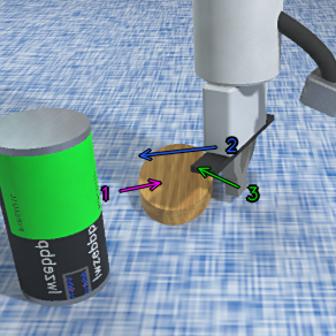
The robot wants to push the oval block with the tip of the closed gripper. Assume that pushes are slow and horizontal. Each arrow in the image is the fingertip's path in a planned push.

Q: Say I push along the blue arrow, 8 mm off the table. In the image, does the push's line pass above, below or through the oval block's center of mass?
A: Above it

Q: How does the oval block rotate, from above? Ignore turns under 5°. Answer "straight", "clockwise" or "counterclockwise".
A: counterclockwise
